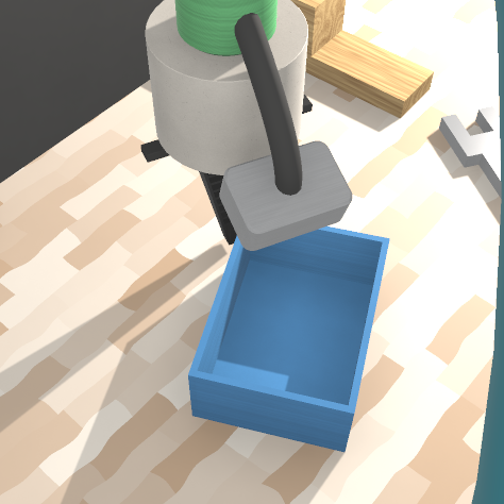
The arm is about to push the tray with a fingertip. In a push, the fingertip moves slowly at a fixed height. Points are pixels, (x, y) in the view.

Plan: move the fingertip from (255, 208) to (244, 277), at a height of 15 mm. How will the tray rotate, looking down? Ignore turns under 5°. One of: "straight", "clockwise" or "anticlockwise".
anticlockwise
